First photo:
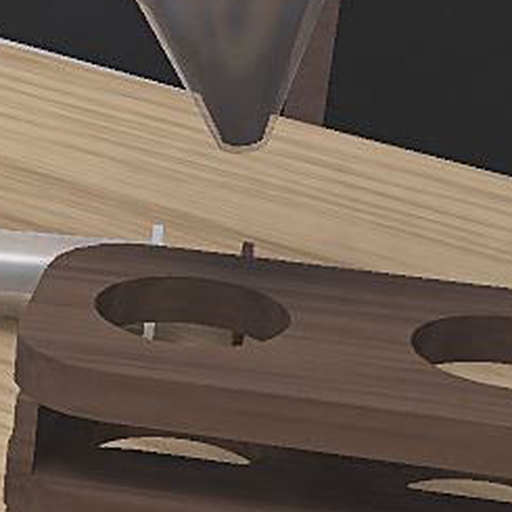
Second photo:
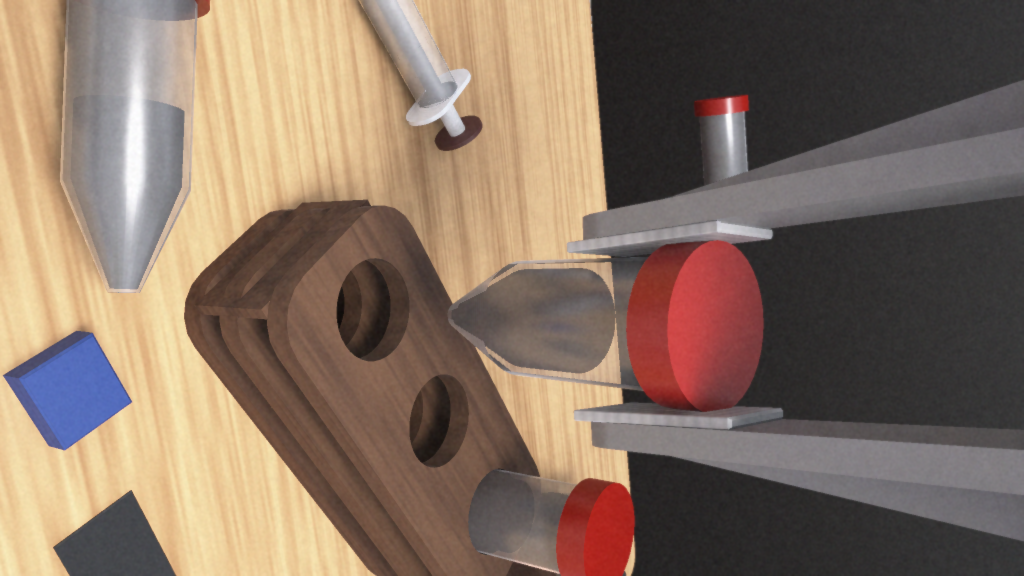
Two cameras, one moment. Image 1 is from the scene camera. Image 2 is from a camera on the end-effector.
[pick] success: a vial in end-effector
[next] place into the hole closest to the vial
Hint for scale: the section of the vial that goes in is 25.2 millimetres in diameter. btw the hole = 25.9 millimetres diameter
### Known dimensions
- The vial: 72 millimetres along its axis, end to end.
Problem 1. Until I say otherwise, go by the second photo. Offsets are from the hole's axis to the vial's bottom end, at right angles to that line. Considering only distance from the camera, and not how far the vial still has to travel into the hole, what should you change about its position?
Move it closer to the camera
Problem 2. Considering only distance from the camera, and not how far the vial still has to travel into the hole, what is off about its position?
It is too far from the camera
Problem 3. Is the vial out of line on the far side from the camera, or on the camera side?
On the far side from the camera, 5.1 mm.
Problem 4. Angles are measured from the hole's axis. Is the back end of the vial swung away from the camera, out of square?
No
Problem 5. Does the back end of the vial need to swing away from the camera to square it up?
Yes
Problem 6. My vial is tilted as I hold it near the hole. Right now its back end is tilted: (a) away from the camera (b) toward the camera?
b
